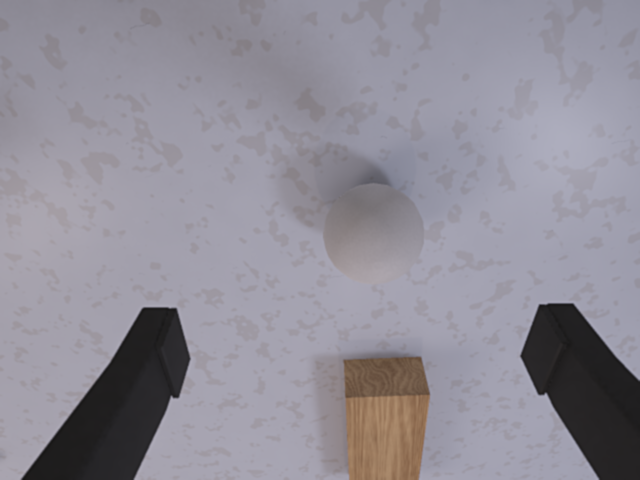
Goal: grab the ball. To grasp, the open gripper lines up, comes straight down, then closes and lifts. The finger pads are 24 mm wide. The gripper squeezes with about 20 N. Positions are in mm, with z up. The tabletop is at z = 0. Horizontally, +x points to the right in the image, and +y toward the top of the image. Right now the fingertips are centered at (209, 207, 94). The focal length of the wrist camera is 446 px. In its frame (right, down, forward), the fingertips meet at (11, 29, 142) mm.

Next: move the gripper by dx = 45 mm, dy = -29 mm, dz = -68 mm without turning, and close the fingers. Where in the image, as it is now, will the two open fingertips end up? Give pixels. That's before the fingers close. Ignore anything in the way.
(324, 269) and (552, 266)

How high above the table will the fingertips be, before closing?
25 mm

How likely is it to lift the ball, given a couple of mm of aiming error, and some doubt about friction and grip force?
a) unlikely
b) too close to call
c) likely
b

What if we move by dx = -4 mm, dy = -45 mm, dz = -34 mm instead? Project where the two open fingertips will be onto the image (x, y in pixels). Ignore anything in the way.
(213, 346) and (462, 344)

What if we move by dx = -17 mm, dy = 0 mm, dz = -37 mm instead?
(165, 262) and (448, 259)

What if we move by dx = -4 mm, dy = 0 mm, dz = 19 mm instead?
(152, 384) and (538, 380)

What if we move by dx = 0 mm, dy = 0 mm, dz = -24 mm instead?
(200, 284) and (503, 281)

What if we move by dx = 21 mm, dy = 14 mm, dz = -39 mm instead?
(261, 230) and (556, 226)
